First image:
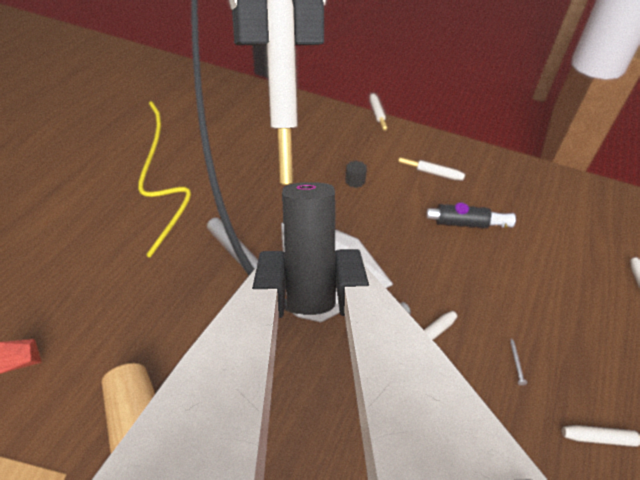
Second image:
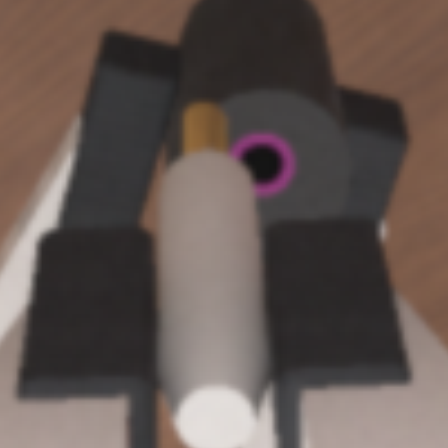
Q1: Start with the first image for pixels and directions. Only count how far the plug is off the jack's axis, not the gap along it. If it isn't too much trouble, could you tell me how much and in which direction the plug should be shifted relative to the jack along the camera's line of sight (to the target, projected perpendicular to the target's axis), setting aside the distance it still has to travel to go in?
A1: 3.2 mm toward the camera
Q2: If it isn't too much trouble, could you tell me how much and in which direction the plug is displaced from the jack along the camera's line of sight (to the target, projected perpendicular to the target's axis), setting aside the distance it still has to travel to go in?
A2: 3.2 mm away from the camera
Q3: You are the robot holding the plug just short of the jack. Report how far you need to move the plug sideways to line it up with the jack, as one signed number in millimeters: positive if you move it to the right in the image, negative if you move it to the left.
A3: +6.2 mm
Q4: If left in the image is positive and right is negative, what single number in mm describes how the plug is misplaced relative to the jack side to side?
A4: +6.2 mm
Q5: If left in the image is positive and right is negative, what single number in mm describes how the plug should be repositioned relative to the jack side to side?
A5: -6.2 mm
